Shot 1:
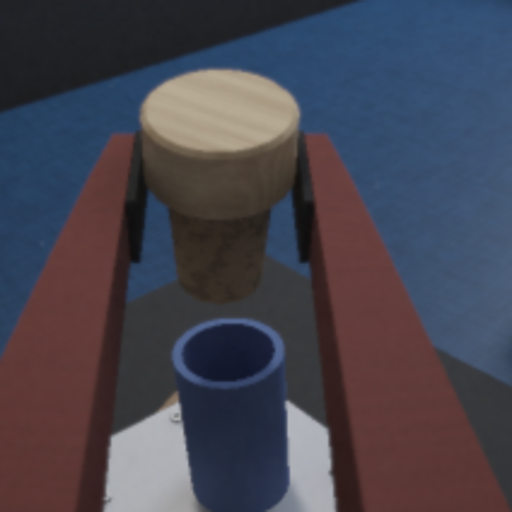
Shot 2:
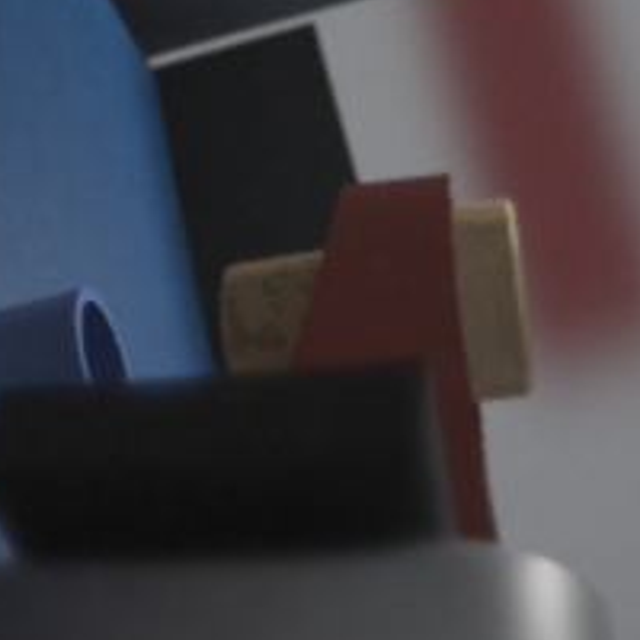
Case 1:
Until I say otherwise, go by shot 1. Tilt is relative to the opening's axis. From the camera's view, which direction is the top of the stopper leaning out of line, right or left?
Right
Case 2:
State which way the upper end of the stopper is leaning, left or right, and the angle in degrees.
Right, 4 degrees
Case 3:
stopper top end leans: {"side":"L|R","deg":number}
{"side":"R","deg":4}
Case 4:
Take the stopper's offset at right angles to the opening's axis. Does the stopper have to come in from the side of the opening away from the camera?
Yes
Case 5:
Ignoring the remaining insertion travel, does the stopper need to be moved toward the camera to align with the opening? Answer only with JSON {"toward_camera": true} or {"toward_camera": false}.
{"toward_camera": true}
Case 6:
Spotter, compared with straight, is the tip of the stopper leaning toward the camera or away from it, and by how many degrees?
Away from the camera, 11°
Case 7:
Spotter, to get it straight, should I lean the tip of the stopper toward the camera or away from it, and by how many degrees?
Toward the camera, 11°
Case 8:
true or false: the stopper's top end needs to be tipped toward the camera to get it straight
false
